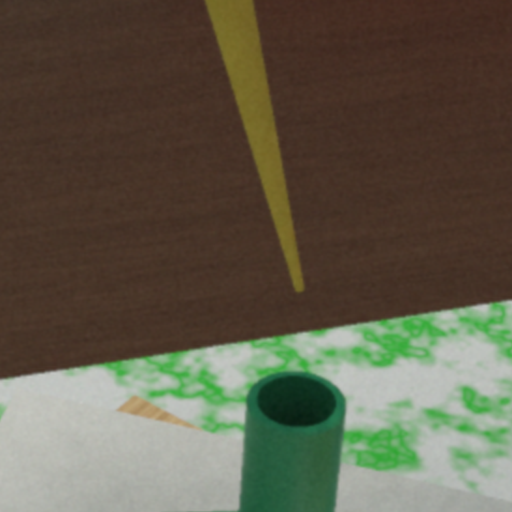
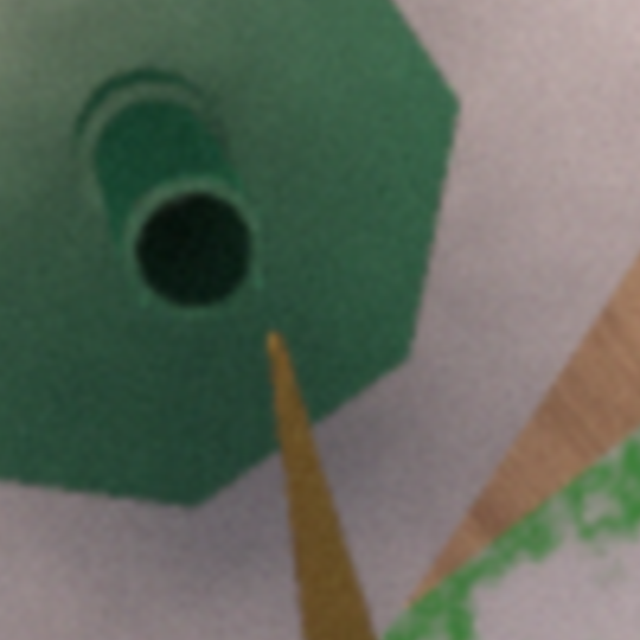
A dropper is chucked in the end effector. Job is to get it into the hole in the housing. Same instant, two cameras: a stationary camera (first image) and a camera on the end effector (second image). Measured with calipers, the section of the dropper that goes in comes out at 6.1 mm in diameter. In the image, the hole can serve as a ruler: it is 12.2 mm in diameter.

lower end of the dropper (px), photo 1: [299, 289]
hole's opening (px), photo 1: [296, 401]
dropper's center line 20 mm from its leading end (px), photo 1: [273, 180]
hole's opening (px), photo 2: [194, 250]
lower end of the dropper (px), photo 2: [275, 339]
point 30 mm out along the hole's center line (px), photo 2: [226, 320]
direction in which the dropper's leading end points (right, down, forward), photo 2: [-0.14, -0.45, 0.88]
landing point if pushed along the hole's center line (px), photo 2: [243, 276]
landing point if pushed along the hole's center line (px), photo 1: [288, 424]

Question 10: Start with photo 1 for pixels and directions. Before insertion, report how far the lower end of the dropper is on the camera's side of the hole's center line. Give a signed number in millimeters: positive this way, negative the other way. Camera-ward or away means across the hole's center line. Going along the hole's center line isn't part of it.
6

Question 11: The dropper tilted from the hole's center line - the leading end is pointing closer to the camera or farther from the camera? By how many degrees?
4 degrees farther

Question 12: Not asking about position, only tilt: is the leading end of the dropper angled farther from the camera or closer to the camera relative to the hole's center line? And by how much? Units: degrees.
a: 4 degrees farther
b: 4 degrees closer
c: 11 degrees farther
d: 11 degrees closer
a

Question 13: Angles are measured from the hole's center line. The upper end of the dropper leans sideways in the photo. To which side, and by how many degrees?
Left, 14°

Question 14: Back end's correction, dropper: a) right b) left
a

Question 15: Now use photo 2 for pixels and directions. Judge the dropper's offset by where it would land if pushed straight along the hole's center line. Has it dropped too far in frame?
Yes

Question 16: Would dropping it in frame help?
No
